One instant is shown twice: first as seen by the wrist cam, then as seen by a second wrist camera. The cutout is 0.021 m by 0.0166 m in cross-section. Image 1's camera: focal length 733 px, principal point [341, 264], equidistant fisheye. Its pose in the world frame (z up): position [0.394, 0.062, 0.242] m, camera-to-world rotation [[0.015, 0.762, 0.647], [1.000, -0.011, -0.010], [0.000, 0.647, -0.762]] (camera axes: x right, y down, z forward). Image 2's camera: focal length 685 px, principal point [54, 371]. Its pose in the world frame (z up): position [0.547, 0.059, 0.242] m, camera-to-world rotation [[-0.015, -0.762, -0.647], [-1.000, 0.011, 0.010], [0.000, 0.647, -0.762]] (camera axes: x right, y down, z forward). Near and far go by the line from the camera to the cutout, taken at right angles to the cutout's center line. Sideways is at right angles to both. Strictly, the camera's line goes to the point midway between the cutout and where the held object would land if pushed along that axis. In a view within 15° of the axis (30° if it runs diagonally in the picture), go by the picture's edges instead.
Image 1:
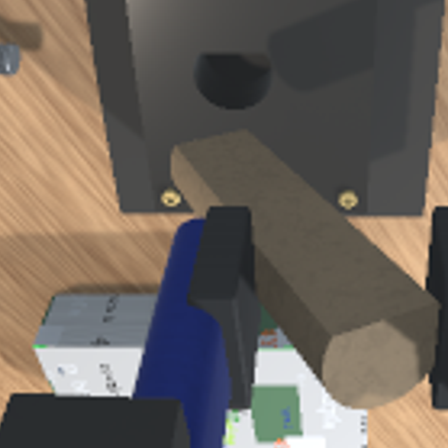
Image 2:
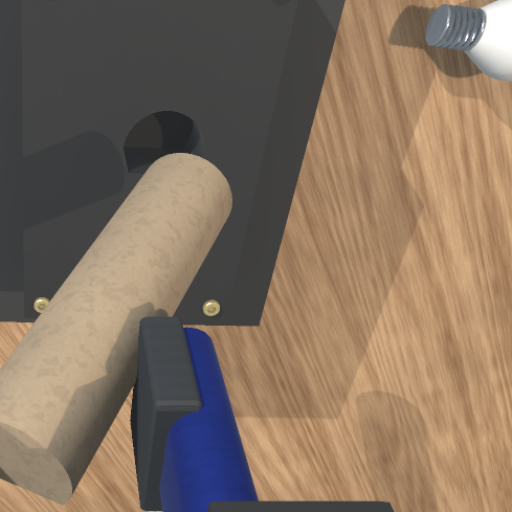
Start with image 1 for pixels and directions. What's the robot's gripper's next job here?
Tilt the held insert's tail end 23° left and 18° farther from the camera, pivoting on its tip. Move the held insert 1 mm left and 4 mm closer to the camera. Then guide it straight in.
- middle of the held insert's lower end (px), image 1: [213, 160]
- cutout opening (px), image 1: [232, 74]
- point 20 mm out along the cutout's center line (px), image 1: [222, 111]
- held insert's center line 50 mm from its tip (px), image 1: [306, 264]
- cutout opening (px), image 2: [163, 151]
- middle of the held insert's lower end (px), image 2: [186, 196]
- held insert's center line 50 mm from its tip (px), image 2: [87, 348]
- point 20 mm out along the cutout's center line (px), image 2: [173, 185]
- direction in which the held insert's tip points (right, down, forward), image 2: [0.45, -0.68, 0.58]
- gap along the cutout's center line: 35 mm
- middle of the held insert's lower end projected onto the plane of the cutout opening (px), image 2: [166, 134]
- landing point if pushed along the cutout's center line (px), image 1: [233, 90]
